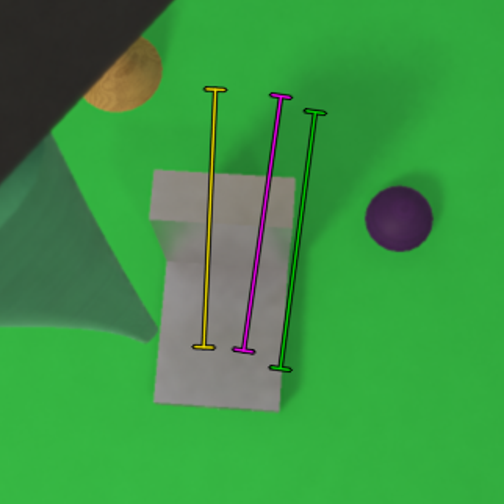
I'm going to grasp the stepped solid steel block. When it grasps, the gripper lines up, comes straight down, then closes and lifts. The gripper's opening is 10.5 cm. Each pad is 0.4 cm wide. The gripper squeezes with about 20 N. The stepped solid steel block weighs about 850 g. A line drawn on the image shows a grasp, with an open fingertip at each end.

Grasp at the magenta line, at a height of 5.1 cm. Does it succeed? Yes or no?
Yes
